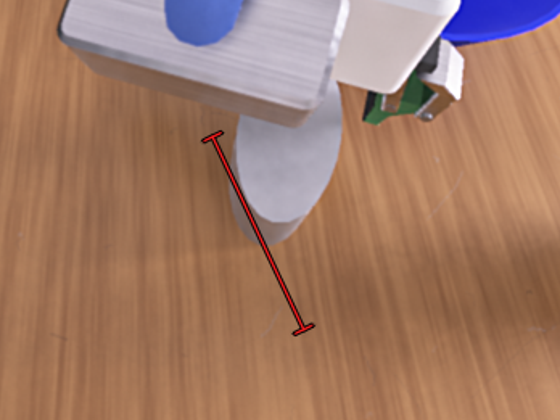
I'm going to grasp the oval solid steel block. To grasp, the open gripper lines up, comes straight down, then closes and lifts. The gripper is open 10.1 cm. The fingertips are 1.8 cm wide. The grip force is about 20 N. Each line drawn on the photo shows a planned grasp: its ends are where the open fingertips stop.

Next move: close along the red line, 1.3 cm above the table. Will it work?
No
